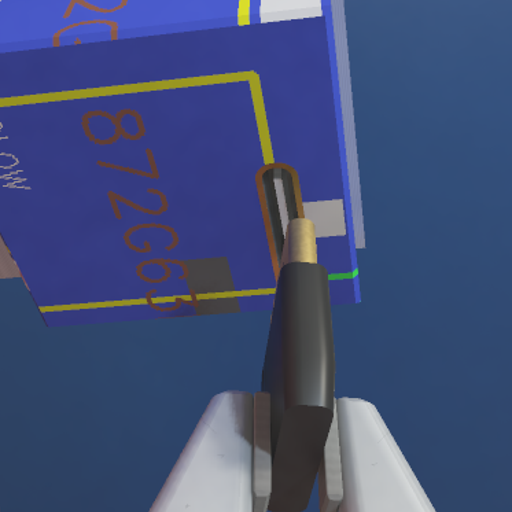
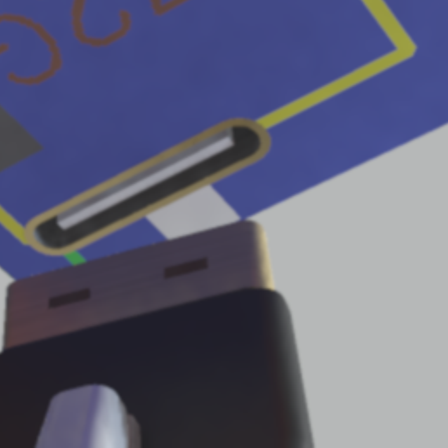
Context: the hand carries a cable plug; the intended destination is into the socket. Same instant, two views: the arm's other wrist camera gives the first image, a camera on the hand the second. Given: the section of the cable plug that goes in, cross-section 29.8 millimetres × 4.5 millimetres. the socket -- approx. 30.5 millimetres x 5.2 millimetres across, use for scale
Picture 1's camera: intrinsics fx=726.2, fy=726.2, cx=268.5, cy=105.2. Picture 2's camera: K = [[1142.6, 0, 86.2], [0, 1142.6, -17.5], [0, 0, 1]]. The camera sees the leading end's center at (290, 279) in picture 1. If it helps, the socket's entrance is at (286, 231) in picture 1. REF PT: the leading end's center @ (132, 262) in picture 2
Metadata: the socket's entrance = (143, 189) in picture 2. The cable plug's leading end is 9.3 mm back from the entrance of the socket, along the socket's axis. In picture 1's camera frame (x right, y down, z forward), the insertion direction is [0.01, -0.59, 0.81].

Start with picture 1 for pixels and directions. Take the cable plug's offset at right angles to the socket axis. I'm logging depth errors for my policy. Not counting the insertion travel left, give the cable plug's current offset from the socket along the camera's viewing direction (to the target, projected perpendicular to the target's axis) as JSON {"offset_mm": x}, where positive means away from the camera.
{"offset_mm": 2.0}
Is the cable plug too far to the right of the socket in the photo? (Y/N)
Y
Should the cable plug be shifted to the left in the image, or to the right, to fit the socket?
It should be shifted to the left.
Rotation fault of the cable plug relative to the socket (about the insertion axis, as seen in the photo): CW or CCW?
CW
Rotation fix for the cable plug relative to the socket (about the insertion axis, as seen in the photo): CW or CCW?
CCW
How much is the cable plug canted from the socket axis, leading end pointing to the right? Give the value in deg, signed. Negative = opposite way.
-1
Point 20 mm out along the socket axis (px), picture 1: (286, 323)
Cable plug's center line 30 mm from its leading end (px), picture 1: (295, 449)
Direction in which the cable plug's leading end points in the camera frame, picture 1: [0.00, -0.59, 0.81]
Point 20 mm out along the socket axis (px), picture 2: (149, 333)
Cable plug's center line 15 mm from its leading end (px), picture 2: (137, 381)
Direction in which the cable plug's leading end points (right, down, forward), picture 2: [0.00, -0.59, 0.81]
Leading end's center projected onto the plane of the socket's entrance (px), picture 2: (130, 199)
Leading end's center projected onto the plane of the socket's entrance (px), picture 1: (290, 238)
